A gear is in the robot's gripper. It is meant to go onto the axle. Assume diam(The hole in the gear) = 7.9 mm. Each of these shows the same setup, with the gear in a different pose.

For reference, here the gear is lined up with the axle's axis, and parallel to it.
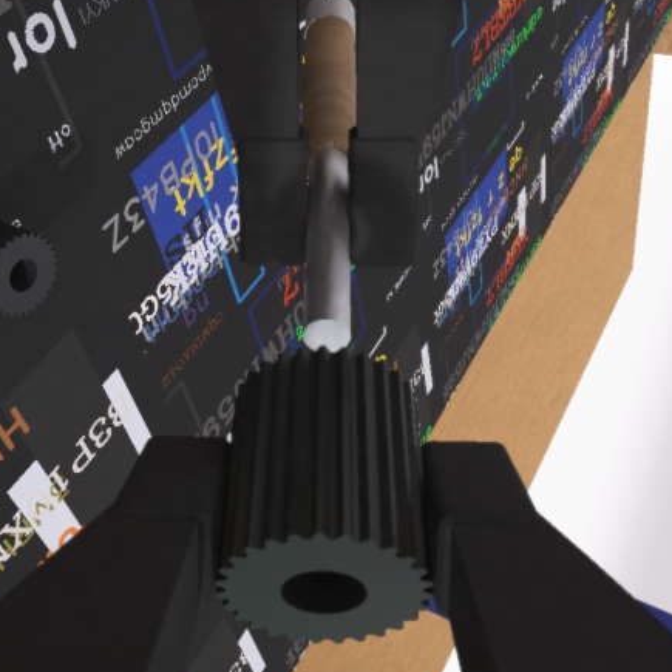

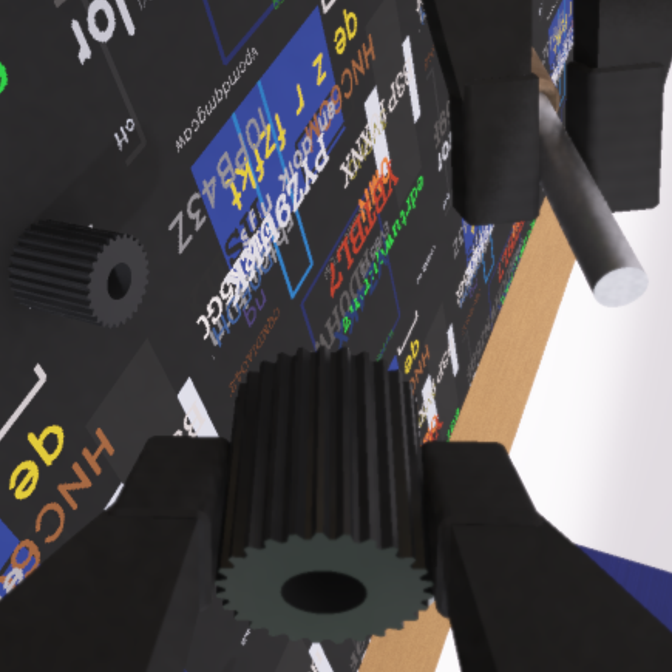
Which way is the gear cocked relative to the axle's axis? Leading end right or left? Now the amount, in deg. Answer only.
Right, 6°
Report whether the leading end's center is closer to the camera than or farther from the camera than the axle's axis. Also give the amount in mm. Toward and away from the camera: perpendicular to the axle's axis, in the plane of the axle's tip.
Farther, 2.3 mm
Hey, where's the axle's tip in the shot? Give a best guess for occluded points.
[620, 287]
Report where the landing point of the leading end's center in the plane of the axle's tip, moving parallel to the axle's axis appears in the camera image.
[323, 385]

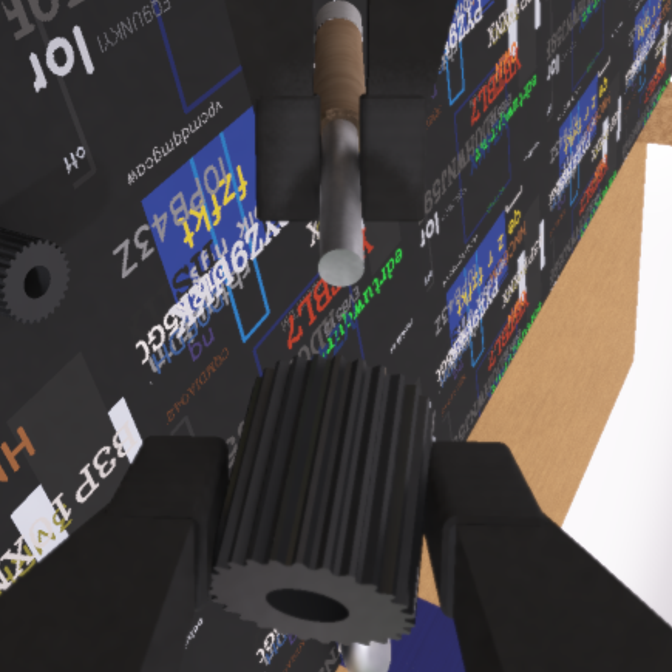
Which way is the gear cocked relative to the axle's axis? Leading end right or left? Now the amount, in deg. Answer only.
Right, 9°
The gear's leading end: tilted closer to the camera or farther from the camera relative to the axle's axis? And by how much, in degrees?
Closer, 14°
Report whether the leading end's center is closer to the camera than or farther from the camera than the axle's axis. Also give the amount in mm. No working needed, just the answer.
Farther, 4.2 mm
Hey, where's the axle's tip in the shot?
[341, 268]
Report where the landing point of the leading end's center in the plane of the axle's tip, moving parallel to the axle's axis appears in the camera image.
[341, 295]

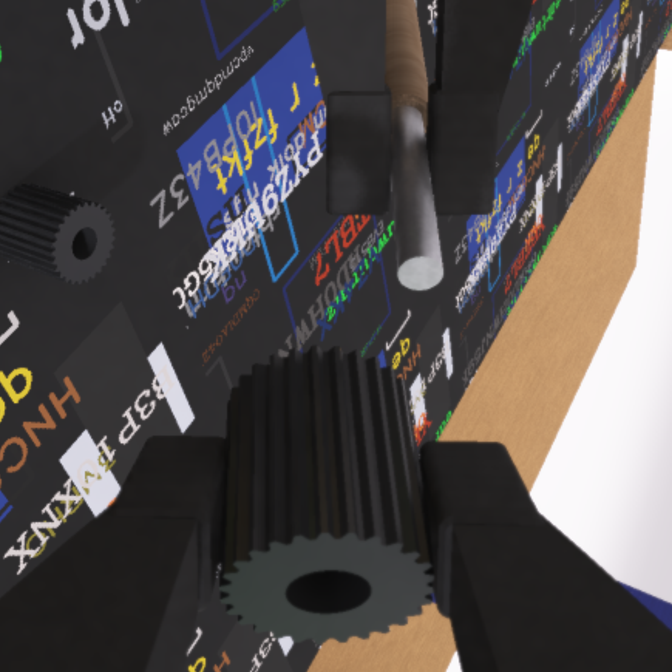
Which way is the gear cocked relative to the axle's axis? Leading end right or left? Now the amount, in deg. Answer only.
Left, 3°
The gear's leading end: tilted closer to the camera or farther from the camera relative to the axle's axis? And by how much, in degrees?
0°
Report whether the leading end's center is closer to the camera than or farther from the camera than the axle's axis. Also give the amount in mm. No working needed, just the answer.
Farther, 0.1 mm
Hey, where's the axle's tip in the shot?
[420, 273]
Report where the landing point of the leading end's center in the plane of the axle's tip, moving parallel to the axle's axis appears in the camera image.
[320, 278]

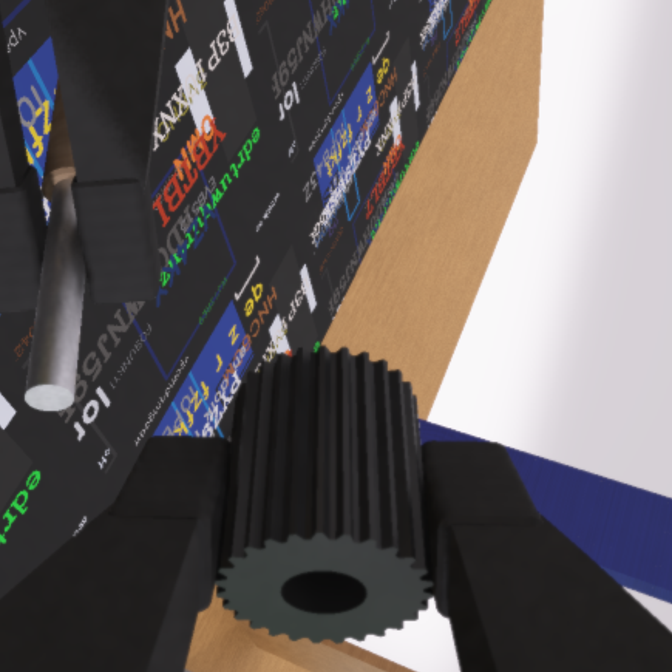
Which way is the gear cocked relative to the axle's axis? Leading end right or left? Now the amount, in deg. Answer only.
Right, 8°
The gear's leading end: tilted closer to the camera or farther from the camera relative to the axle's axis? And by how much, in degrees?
Farther, 6°
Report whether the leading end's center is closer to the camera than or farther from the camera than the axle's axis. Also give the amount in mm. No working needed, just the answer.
Closer, 9.6 mm
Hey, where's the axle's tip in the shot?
[49, 398]
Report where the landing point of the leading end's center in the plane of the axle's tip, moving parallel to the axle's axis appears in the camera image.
[317, 345]

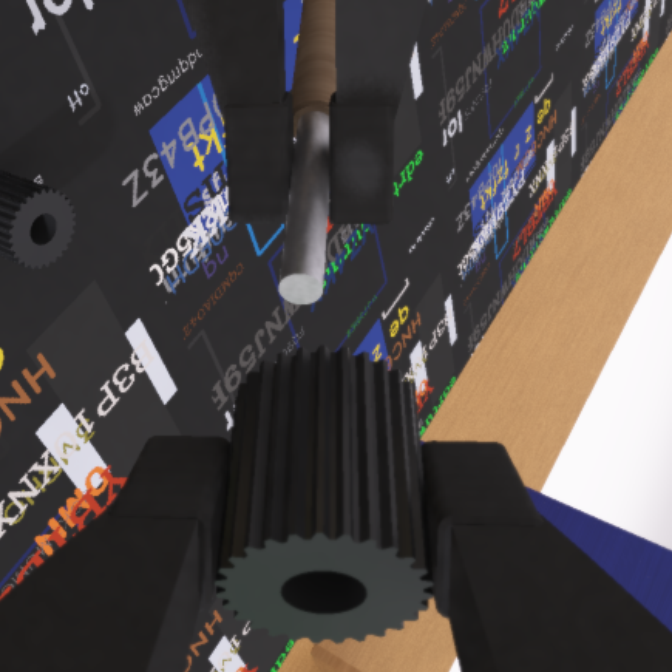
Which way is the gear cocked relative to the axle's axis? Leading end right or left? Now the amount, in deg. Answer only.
Left, 2°
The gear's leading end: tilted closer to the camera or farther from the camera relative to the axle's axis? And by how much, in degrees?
Farther, 3°
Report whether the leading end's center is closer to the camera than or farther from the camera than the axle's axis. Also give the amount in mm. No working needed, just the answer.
Closer, 3.0 mm
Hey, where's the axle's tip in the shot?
[300, 289]
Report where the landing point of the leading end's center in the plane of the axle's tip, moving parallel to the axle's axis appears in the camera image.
[333, 275]

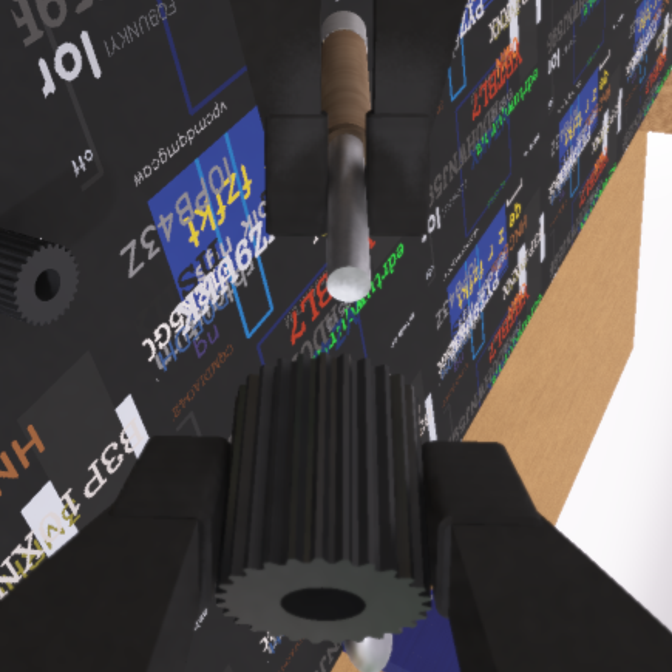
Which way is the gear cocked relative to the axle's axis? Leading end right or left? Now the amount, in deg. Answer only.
Right, 1°
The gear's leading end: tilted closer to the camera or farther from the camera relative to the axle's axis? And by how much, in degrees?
Closer, 11°
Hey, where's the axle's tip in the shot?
[348, 284]
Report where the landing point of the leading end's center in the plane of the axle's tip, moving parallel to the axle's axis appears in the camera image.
[327, 284]

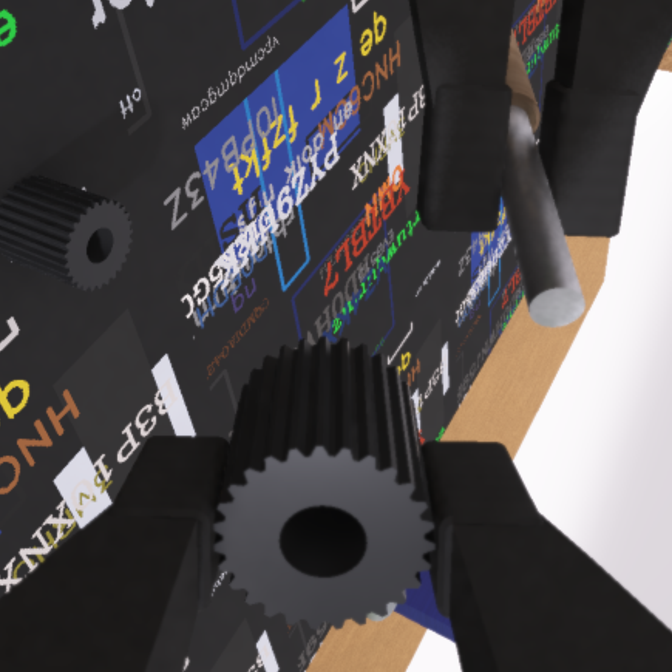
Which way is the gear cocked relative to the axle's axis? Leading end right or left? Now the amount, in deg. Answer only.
Left, 3°
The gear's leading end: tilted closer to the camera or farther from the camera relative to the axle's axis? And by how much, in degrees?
Farther, 20°
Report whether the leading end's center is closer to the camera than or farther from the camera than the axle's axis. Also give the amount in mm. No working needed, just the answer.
Farther, 9.7 mm
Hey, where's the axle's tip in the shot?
[556, 307]
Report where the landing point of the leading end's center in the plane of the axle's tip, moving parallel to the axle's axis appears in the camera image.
[326, 391]
